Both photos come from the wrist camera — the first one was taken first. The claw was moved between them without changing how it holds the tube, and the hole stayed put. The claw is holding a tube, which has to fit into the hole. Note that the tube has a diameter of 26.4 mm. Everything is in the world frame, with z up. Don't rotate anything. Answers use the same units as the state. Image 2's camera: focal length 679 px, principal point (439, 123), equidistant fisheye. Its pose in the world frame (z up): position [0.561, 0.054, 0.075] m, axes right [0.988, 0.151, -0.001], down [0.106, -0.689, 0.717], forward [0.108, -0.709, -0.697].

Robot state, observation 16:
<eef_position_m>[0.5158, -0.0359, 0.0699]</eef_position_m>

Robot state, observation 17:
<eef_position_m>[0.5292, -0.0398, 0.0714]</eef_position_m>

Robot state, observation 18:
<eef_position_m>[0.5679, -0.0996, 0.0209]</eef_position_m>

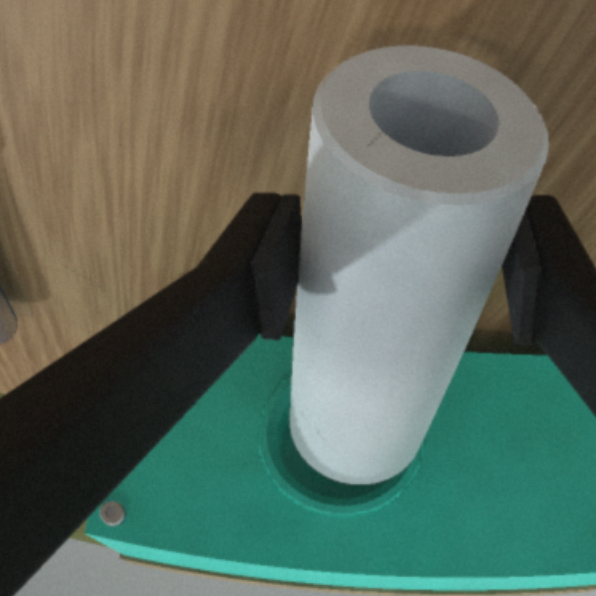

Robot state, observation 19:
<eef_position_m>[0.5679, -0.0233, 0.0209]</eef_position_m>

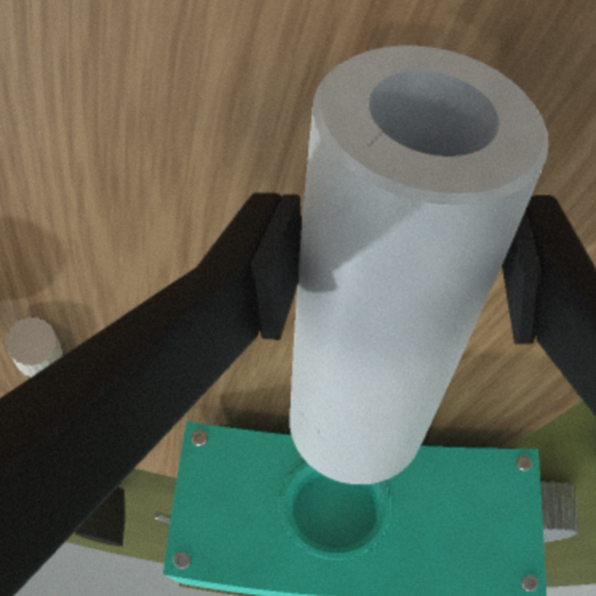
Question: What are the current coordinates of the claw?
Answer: [0.5679, -0.0233, 0.0209]
